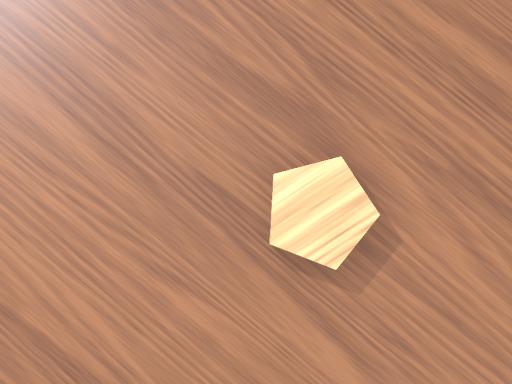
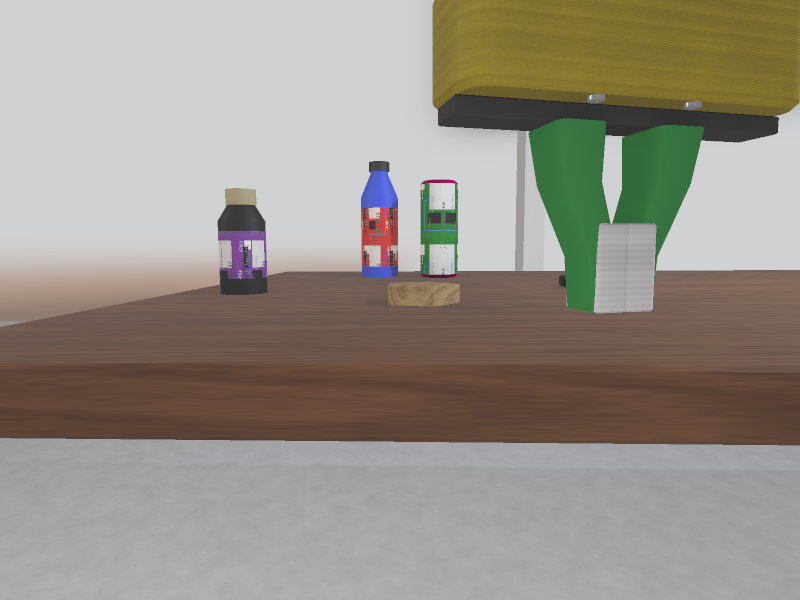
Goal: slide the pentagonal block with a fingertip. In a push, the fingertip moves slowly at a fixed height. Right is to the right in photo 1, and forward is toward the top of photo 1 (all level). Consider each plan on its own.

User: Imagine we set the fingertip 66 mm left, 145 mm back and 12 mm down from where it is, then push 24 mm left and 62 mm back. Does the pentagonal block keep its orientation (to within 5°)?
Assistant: Yes

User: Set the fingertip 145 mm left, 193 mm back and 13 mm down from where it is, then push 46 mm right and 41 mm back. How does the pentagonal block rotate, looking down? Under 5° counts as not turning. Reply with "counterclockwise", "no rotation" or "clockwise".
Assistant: counterclockwise

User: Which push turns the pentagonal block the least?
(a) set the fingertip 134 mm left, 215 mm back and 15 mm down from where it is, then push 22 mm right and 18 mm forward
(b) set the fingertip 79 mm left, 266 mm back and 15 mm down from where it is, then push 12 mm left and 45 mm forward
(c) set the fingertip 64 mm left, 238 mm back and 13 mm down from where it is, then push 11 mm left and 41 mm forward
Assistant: (b)
